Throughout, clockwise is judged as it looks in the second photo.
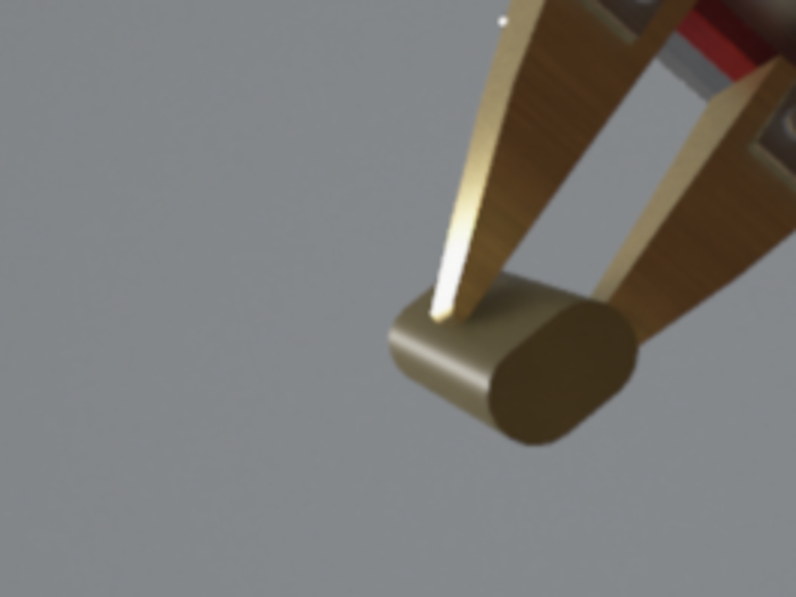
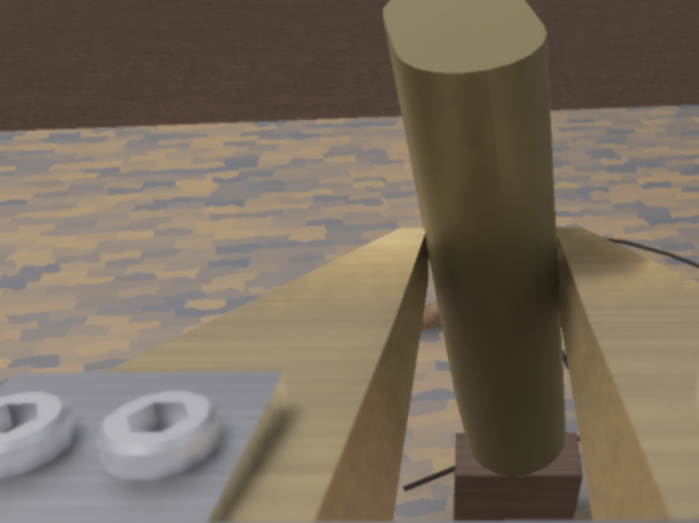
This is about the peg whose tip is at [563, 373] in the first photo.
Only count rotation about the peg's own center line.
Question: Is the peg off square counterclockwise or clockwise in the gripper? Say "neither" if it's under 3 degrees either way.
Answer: counterclockwise
